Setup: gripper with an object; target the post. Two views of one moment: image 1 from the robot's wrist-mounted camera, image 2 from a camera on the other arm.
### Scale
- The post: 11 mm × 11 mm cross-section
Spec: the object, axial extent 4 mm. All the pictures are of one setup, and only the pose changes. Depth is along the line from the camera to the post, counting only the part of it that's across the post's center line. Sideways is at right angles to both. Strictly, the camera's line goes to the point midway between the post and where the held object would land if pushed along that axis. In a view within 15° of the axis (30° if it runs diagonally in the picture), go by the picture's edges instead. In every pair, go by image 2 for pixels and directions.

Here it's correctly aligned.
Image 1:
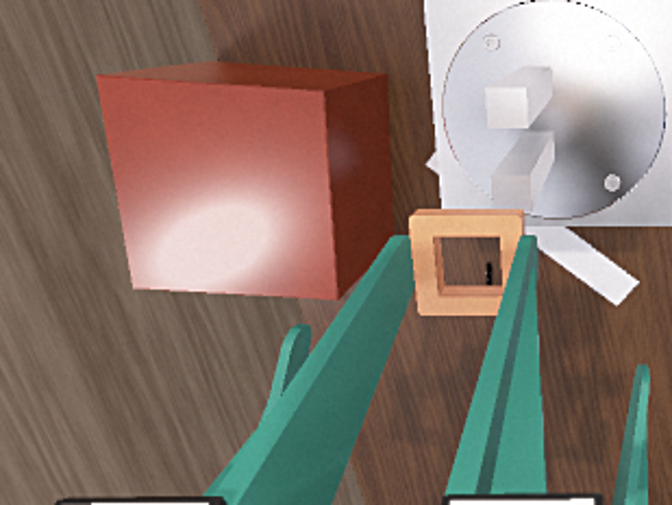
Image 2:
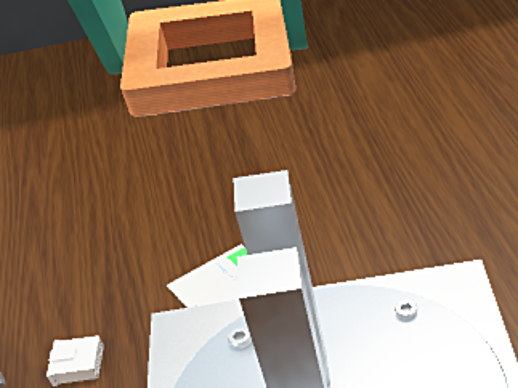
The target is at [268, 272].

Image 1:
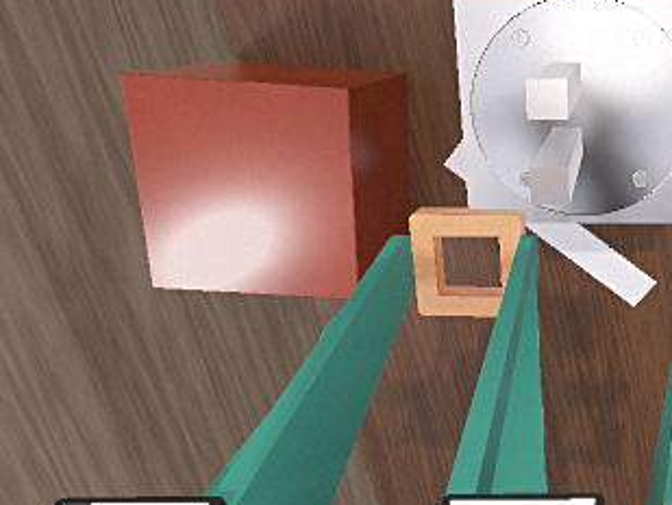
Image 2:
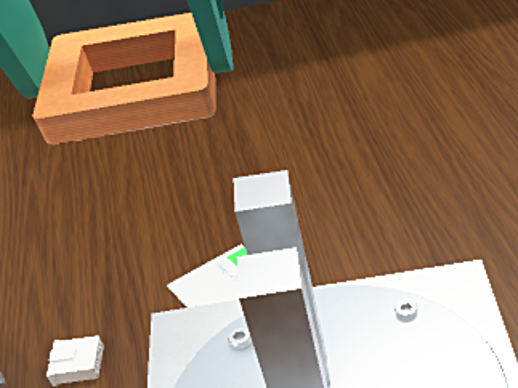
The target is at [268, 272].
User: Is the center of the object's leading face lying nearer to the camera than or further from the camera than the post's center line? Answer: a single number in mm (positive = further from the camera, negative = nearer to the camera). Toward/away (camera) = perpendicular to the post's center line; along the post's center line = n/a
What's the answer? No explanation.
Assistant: -0.9
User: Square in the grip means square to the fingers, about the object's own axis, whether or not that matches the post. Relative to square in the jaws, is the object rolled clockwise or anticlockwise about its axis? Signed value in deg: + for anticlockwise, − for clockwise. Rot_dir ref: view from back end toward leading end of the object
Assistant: 0
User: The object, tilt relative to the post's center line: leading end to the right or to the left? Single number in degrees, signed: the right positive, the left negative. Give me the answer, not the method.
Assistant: 2
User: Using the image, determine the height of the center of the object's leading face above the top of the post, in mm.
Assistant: 40.0

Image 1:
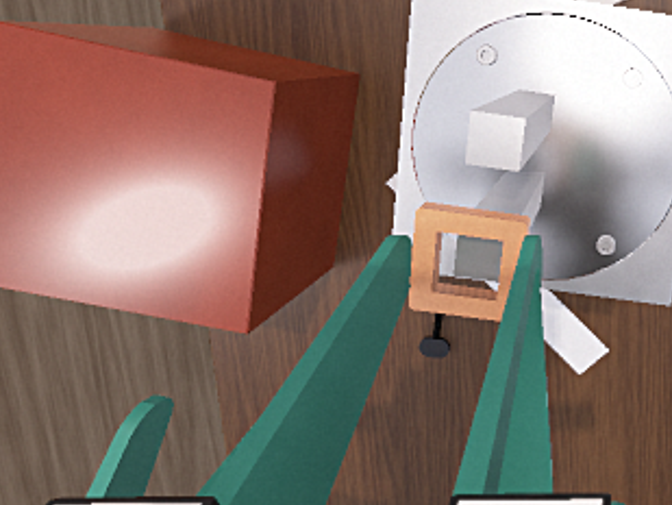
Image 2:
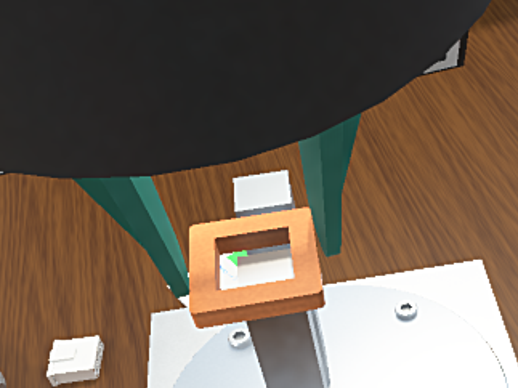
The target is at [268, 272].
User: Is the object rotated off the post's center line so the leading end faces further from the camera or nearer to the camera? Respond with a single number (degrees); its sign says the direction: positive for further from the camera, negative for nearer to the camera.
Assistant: 2
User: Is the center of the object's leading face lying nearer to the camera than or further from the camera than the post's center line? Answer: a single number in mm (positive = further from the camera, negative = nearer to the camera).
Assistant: -0.5
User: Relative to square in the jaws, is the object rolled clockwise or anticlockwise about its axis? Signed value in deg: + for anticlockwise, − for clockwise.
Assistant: -9
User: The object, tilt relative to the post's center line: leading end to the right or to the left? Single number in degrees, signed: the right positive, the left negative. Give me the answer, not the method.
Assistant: 0
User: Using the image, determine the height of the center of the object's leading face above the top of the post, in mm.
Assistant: 0.6

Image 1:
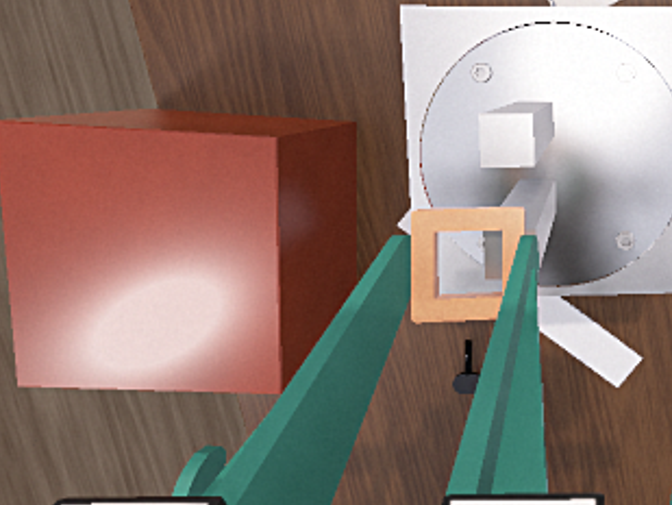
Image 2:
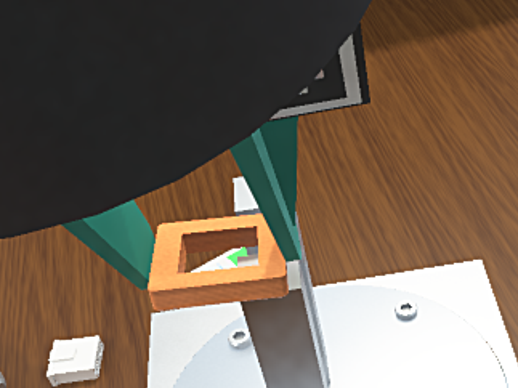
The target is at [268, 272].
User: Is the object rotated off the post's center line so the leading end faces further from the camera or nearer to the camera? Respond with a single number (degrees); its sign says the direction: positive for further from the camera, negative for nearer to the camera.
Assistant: -9
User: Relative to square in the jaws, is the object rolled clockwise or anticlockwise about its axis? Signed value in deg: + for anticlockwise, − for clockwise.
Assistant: 1
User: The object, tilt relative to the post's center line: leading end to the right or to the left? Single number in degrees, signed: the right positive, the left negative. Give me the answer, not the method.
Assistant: -5
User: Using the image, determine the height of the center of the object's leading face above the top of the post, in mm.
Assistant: 2.6
